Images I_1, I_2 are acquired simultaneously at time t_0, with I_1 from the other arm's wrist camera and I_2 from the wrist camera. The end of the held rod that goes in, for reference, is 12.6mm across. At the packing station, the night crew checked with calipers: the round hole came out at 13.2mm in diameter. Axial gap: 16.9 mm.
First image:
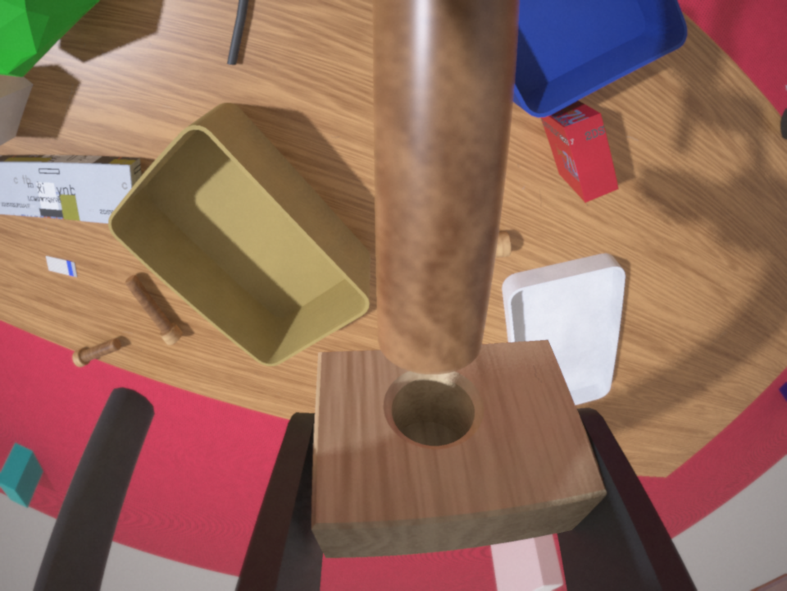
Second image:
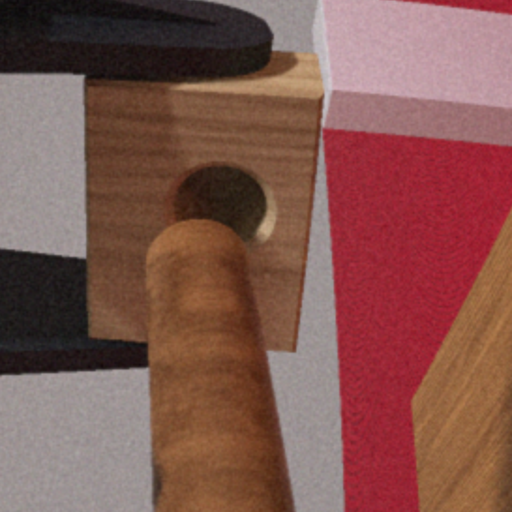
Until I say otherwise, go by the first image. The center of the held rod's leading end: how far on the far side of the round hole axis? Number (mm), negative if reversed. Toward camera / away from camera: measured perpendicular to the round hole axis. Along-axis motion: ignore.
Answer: -3
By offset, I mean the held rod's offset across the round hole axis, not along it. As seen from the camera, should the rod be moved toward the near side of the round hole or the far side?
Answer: far
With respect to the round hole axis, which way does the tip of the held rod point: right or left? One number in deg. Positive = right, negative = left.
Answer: 1
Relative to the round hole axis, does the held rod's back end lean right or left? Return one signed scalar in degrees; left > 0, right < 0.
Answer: 1
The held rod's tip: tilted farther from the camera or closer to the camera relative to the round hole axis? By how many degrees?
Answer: closer, 6°
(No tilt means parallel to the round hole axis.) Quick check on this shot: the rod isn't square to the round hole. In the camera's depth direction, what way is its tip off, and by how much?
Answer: Toward the camera, 6°
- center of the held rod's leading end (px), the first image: (429, 344)
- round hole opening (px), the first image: (434, 405)
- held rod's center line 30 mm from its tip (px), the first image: (443, 87)
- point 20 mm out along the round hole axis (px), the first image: (446, 311)
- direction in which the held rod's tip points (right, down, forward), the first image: [0.00, 0.83, 0.56]
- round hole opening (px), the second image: (220, 212)
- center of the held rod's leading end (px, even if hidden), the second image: (196, 259)
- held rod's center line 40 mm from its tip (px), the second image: (221, 488)
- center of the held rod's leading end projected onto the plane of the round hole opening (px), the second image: (203, 196)
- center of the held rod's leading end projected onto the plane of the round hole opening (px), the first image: (421, 419)
